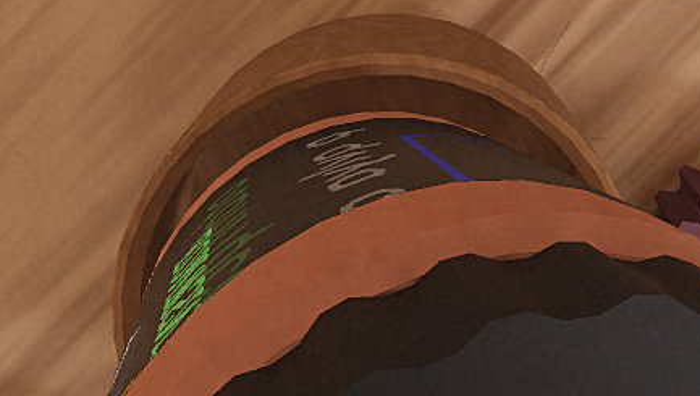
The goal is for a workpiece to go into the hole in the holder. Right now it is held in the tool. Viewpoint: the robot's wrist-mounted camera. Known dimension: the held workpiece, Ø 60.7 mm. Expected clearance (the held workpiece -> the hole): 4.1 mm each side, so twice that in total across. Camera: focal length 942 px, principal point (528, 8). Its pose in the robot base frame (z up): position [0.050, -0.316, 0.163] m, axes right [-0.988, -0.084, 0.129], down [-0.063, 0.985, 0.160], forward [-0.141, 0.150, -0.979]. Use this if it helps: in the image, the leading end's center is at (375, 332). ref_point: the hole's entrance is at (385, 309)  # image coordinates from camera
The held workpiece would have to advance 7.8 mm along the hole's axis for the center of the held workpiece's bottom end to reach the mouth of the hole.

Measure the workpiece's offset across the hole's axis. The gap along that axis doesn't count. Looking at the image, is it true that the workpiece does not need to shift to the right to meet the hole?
No

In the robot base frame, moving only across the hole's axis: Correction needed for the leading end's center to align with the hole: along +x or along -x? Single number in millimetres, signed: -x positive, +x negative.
1.2

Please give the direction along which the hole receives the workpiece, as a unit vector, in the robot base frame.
[0.00, 0.00, -1.00]

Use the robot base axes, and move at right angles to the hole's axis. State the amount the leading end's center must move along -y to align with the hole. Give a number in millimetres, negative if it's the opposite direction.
-0.6

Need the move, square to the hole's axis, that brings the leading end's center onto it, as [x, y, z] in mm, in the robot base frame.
[-1.2, 0.6, 0.0]

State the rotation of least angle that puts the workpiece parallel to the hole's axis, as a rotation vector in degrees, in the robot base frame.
[-10, 9, 0]

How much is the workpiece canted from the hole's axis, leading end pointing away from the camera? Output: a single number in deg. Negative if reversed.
10
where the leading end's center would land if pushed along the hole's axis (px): (377, 305)
